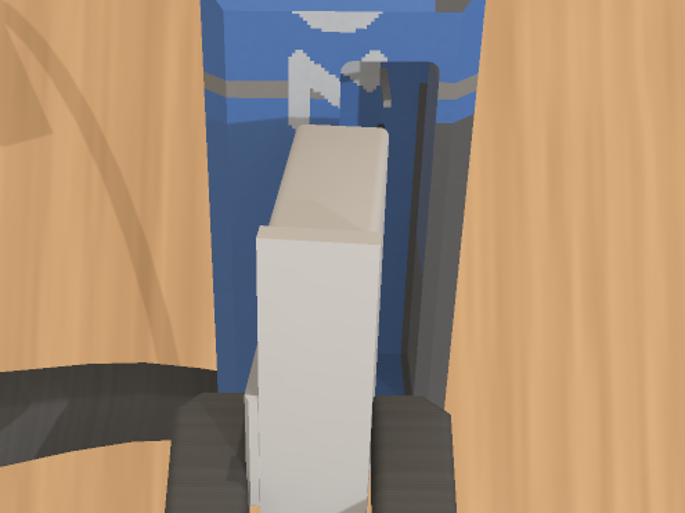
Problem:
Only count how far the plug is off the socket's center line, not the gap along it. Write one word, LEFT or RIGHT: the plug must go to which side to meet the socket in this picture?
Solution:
RIGHT
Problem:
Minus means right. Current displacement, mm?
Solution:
4.6 mm
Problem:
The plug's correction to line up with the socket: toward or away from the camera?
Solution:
Toward
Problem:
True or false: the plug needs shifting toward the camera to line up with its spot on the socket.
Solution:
True
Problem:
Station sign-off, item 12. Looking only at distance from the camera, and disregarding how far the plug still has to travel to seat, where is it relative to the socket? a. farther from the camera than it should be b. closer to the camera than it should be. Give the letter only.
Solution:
a
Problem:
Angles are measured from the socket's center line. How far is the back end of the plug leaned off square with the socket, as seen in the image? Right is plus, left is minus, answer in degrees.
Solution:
-5.0°
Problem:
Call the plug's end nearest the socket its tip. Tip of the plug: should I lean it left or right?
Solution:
Left.
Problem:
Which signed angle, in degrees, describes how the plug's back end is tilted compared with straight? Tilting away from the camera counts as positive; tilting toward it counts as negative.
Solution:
-2.4°
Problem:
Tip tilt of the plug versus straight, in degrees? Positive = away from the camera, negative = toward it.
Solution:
+2.4°
